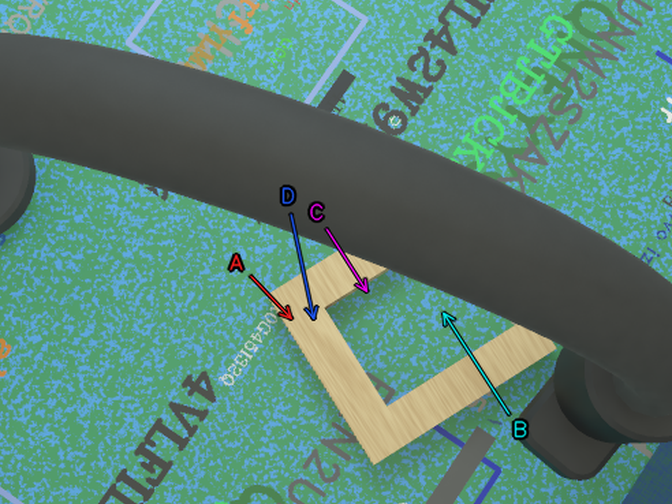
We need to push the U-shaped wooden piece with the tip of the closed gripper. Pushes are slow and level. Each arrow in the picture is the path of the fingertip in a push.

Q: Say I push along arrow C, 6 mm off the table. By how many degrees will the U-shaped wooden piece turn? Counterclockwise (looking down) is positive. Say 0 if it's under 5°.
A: 0
